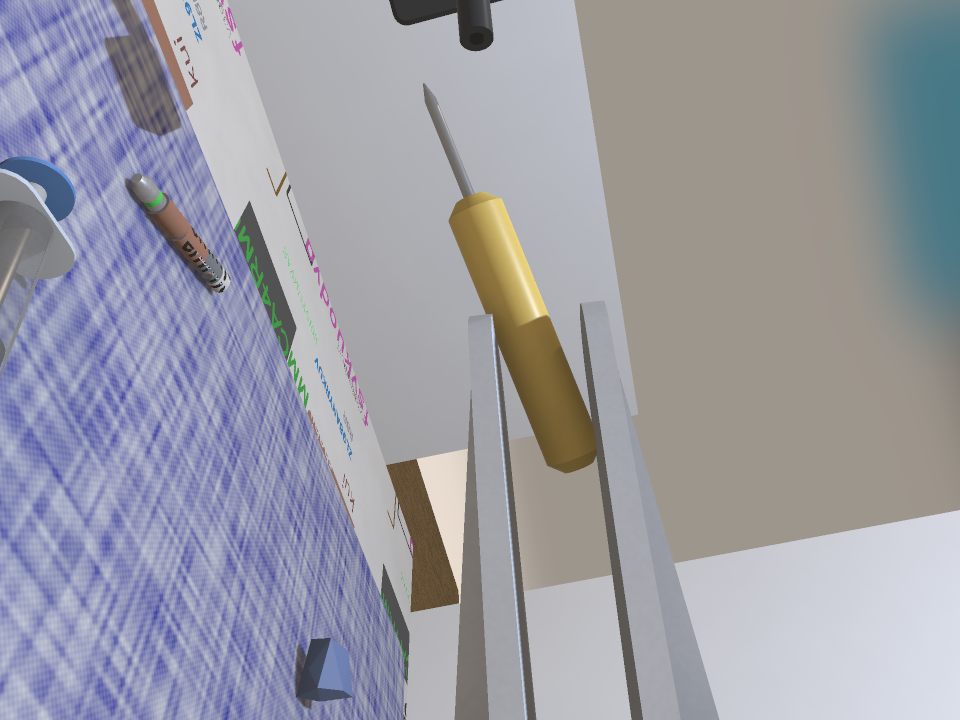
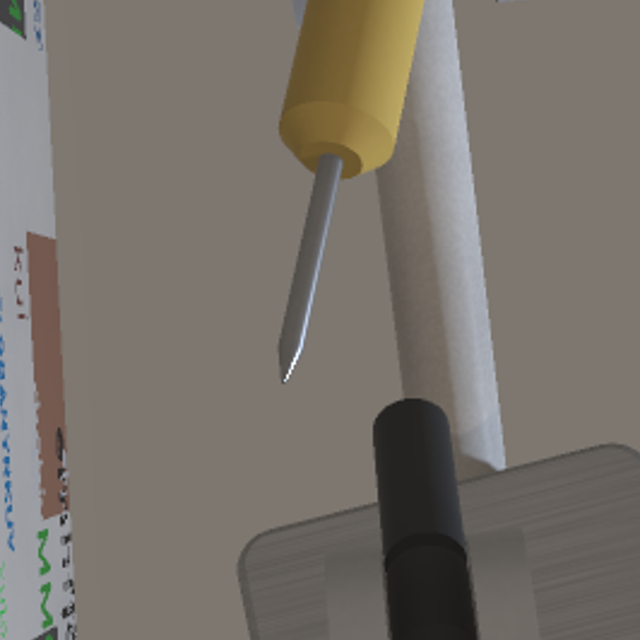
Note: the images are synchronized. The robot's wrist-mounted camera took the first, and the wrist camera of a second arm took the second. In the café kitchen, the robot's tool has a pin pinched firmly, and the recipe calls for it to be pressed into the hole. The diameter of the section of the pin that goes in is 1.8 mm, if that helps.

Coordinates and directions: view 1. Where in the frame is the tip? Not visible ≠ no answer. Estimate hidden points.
[423, 83]

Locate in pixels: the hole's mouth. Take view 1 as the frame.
[476, 38]

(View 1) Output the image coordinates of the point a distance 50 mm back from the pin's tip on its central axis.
[548, 390]

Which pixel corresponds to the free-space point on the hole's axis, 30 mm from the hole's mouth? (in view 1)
[492, 202]

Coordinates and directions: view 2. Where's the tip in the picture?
[283, 383]

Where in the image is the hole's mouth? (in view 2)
[410, 429]

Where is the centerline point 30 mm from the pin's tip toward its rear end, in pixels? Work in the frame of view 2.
[358, 35]

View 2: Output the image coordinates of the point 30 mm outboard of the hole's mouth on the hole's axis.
[385, 199]

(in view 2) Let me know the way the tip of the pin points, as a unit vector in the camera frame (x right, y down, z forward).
[-0.19, 0.92, -0.35]

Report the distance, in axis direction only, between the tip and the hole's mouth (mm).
7.4 mm

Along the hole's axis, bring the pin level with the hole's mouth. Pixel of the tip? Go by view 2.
[285, 446]

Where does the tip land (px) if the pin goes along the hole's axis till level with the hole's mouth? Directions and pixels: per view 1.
[421, 45]

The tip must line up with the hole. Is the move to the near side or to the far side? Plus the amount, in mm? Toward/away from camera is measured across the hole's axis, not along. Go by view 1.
near side, 0.6 mm

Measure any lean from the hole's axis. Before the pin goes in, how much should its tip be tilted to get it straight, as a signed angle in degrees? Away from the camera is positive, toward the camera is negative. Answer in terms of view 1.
+24°

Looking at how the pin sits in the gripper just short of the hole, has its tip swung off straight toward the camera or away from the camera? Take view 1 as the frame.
Its tip has swung 24° toward the camera.

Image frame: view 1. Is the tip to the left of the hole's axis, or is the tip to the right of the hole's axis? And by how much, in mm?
left, 8.6 mm

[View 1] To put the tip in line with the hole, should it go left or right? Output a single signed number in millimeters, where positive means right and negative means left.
8.6

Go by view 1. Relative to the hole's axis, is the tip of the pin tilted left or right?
left

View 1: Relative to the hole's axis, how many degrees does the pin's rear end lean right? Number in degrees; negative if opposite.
17
